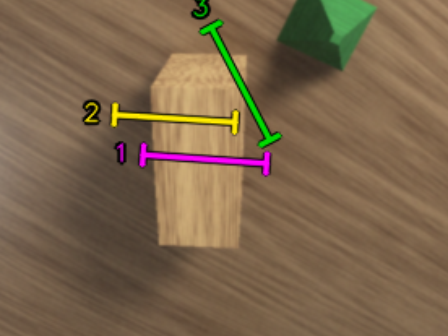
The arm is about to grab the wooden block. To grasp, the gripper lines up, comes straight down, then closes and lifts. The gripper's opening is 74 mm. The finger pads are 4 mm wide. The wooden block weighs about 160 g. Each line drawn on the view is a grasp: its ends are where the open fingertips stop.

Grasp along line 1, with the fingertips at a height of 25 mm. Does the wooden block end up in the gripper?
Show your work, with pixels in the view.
Open fingertips: (143, 154) and (266, 163)
Way in: clear.
The fingers overlap it by 42 mm from their tips.
Width at the pads: 44 mm
Once gripped, the pads press on it head-on.
Weight: about 160 g
Center of mass: (203, 146), 12 mm horizontally from the middle of where it's gripped
The pads can hold that.
Answer: Yes.
